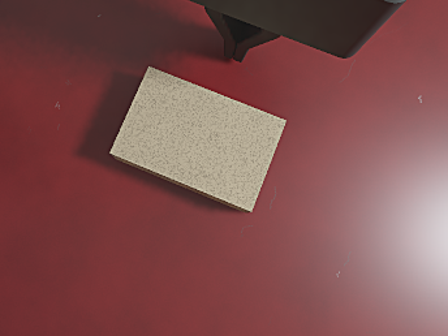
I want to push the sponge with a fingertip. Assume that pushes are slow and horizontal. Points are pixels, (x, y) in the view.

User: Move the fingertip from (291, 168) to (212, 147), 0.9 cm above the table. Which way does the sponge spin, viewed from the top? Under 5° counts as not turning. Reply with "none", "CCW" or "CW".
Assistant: none
